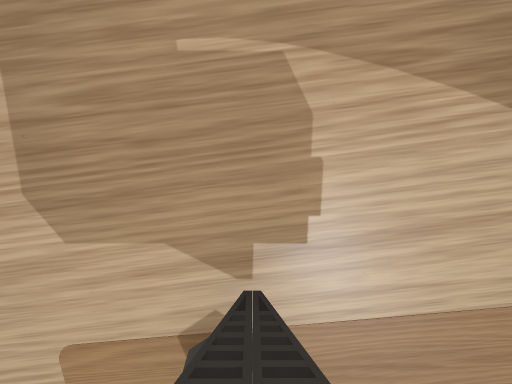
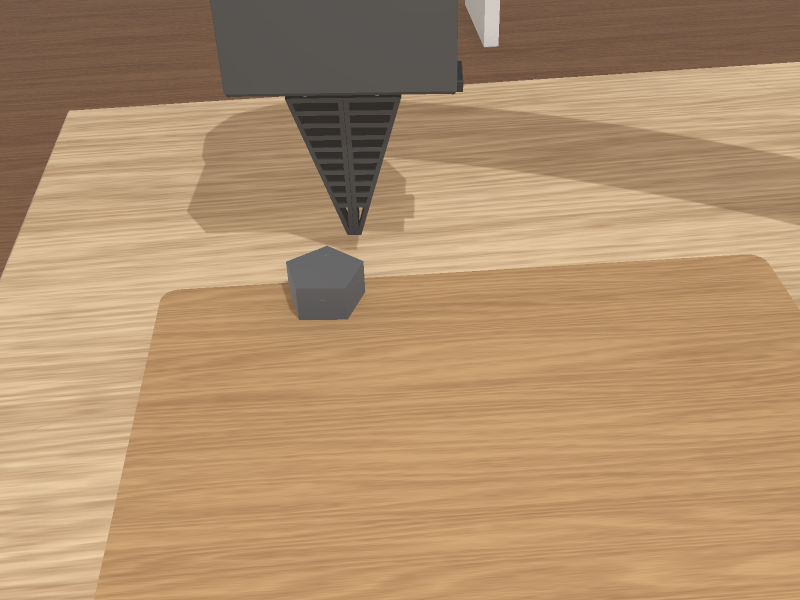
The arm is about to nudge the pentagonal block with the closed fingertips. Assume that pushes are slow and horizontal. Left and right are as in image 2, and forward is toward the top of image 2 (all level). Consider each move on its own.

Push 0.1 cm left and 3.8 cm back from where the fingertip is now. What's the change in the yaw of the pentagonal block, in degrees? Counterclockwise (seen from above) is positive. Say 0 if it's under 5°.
-21

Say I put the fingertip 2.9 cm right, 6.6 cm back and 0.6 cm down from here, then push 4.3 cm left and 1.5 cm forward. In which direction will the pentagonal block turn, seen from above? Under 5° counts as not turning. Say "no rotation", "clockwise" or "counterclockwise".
clockwise

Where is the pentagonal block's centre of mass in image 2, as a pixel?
(324, 284)

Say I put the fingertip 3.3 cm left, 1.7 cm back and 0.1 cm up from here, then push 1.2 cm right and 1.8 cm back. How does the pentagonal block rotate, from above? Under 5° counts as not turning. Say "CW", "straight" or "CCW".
straight
